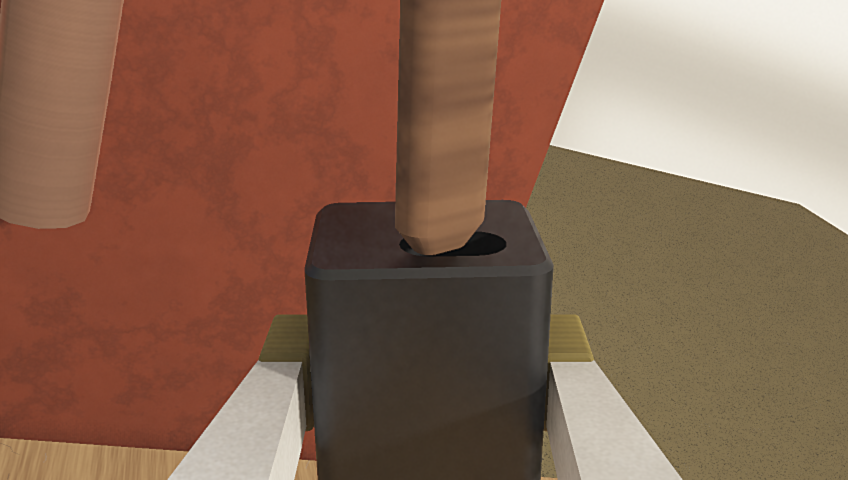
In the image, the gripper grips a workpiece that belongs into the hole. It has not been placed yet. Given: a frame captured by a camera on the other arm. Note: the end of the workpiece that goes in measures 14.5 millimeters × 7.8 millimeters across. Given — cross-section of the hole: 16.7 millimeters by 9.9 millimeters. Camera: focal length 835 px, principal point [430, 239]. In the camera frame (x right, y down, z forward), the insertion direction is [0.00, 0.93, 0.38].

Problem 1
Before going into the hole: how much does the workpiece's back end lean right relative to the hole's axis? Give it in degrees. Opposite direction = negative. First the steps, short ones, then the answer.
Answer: Leading end at [438, 244]
30 mm back along its center line: [448, 50]
If it were straight, that would be at [439, 45]
The difference has a component of 9.5 px right
At about 7.25 px/mm, that's 9.5 / 7.25 = 1.3 mm
Its back end leans asin(1.3 / 30) = 2° that way, so its leading end points left
So: 2
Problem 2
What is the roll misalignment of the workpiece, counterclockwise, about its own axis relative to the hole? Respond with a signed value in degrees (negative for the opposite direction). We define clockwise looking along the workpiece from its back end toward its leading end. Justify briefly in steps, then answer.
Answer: Across its leading end, its midline runs from [414, 251] to [462, 238]
Matched to the hole, that would run from [410, 244] to [466, 245]
So it's rolled about 30° counterclockwise
So: 30
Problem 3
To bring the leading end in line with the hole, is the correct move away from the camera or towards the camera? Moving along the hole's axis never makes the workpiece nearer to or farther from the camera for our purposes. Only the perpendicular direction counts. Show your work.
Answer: Leading end at [438, 244], hole at [453, 243]
Gap along the axis ≈ 0.4 mm
Pushed straight in, it lands at [438, 247]
Its miss has a component of 3.8 px towards the camera
Scale that way ≈ 2.49 px/mm
Offset = 3.8 / 2.49 = 1.5 mm
So: Away
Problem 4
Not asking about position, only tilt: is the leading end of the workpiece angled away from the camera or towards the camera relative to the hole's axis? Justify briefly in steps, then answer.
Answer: Leading end at [438, 244]
30 mm back along its center line: [448, 50]
If it were straight, that would be at [439, 45]
The difference has a component of 3.2 px towards the camera
At about 1.19 px/mm, that's 3.2 / 1.19 = 2.7 mm
Its back end leans asin(2.7 / 30) = 5° that way, so its leading end points away from the camera
So: Away
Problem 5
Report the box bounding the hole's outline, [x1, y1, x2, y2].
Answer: [399, 231, 506, 256]
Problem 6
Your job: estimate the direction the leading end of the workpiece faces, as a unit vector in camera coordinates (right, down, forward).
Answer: [-0.04, 0.89, 0.46]
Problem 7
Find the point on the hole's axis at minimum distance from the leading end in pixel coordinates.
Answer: [453, 241]
